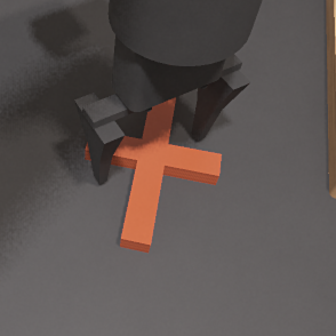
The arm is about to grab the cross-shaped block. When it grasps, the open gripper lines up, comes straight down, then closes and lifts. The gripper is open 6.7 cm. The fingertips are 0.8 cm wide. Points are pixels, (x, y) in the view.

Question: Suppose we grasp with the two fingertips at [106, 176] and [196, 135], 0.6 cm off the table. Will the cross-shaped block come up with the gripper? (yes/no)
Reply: yes
